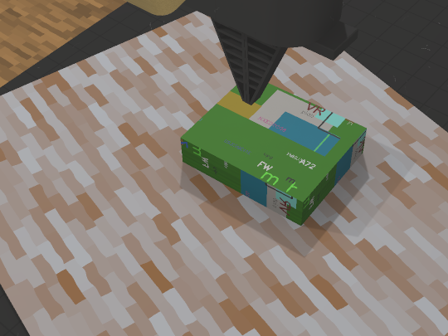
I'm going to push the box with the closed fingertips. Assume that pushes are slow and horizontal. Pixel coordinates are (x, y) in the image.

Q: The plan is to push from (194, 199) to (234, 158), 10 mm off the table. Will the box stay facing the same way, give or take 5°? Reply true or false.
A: false
